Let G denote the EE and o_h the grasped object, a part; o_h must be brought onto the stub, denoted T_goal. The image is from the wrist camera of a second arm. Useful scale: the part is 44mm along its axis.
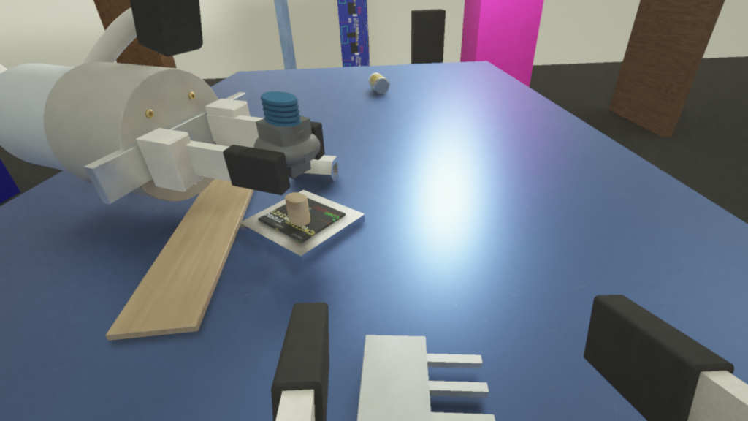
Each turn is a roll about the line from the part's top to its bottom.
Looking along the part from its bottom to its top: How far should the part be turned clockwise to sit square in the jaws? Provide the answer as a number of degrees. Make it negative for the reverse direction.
19
